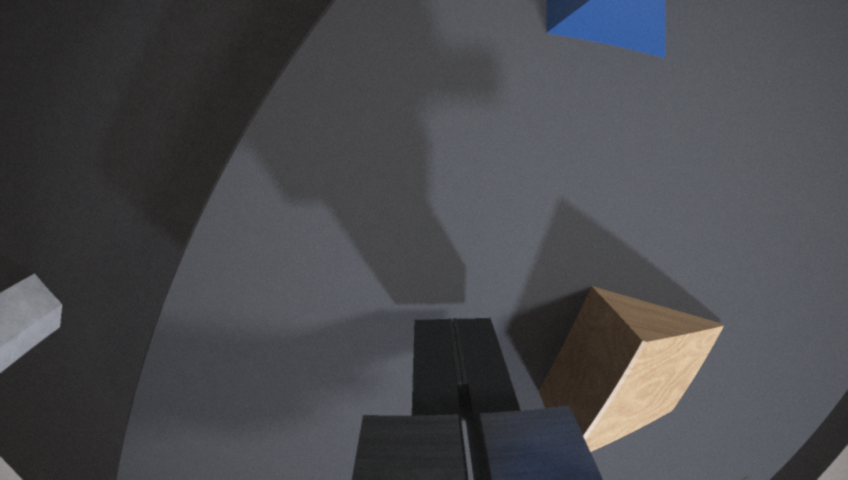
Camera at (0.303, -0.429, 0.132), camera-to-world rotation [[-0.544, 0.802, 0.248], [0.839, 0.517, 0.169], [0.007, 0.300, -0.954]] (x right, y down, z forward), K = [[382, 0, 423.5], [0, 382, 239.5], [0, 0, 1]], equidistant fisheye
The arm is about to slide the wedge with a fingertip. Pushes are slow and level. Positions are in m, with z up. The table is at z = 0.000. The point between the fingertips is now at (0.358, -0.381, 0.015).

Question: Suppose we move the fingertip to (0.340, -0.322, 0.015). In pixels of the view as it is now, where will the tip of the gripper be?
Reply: (594, 365)

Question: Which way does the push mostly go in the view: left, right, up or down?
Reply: right

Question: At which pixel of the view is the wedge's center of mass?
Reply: (633, 371)

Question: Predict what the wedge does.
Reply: It slides along with almost no turn.

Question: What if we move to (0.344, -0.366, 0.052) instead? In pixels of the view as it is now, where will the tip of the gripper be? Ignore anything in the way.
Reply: (532, 389)
